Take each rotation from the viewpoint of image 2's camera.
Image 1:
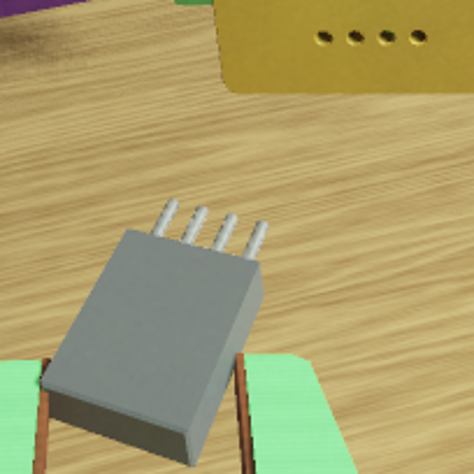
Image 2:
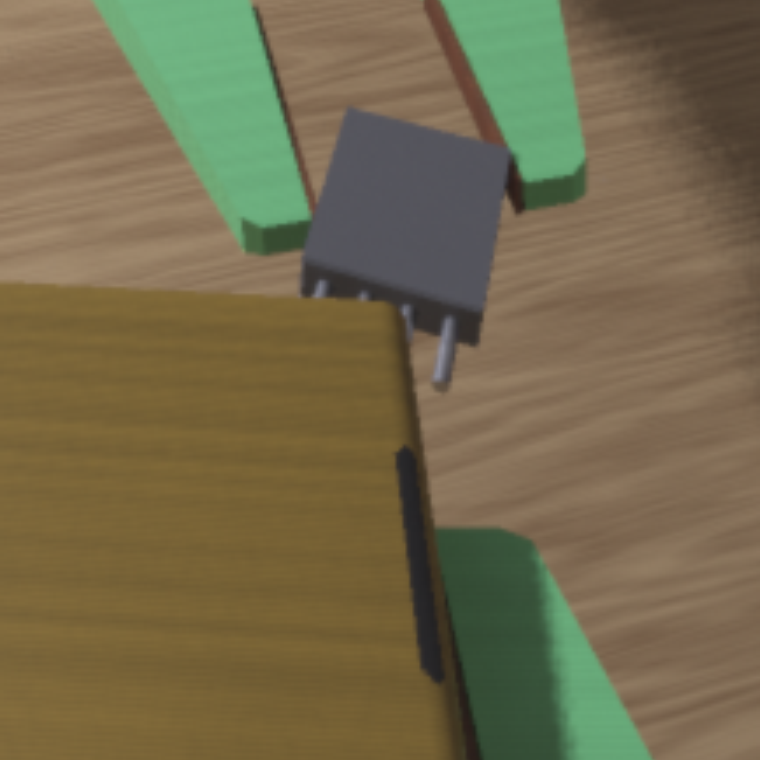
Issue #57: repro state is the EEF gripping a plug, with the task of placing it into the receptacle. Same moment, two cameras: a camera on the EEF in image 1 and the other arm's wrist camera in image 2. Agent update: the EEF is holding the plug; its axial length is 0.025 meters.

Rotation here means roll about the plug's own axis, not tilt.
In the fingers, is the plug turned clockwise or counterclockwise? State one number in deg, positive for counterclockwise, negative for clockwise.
-8.3
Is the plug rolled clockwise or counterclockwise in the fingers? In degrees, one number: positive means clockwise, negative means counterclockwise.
+8.3
